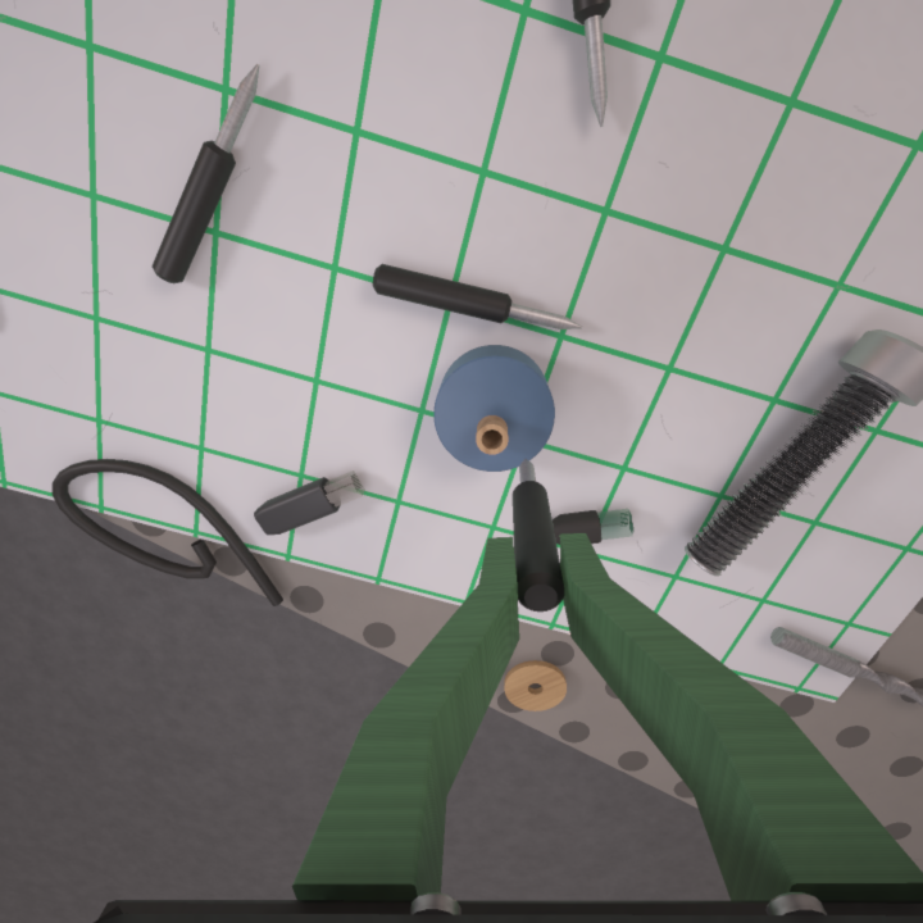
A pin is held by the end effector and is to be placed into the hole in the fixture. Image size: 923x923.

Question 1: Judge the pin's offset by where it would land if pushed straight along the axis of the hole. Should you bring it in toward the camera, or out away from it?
In toward the camera
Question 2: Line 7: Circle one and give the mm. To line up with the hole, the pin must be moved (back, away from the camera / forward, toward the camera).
Forward, toward the camera, 8.8 mm
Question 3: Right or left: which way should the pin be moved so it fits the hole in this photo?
left
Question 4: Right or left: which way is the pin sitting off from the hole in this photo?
right
